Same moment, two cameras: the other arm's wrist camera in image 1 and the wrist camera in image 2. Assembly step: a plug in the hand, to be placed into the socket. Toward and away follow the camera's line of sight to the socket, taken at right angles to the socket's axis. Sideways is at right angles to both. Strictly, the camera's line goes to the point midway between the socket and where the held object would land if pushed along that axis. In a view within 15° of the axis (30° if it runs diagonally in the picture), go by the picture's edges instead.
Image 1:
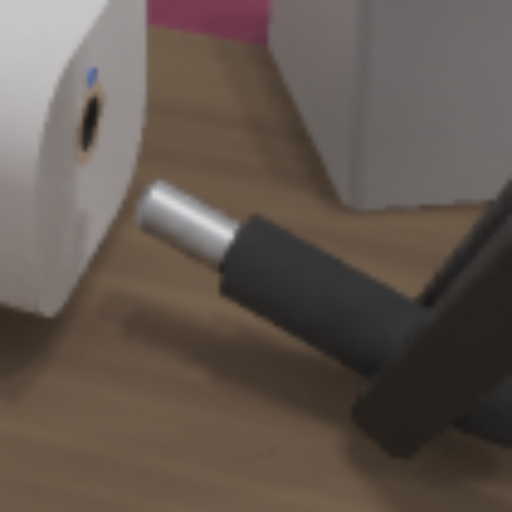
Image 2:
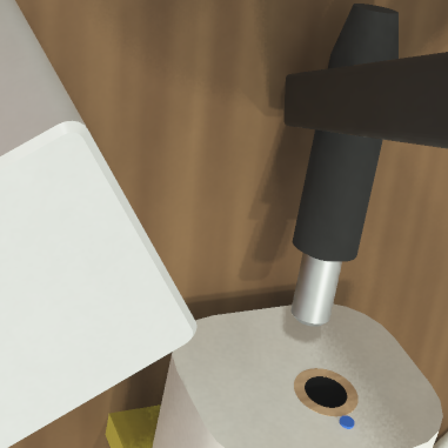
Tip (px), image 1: [143, 200]
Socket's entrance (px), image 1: [89, 123]
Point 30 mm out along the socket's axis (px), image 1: [369, 199]
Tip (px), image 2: [309, 319]
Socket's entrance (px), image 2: [325, 391]
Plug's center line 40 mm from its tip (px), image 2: [368, 43]
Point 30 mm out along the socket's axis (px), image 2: [381, 213]
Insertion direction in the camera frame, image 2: [-0.15, 0.87, 0.47]
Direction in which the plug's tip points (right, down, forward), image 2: [-0.16, 0.96, 0.25]
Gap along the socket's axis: 6.1 mm
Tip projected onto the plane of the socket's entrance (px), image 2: [299, 352]
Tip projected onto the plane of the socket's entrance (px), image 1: [88, 185]
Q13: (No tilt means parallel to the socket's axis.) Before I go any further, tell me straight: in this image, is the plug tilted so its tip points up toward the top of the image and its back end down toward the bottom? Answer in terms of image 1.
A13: Yes
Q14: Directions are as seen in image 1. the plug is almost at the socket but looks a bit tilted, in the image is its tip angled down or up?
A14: its tip is angled up.
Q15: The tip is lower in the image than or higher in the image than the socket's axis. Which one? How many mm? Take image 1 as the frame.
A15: Lower, 6.2 mm
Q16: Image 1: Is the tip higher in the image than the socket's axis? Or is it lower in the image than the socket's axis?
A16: Lower
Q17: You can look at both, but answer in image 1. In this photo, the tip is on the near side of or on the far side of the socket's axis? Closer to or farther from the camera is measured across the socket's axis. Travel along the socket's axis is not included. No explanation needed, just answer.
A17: Far side
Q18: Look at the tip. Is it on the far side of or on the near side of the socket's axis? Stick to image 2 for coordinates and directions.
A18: Far side
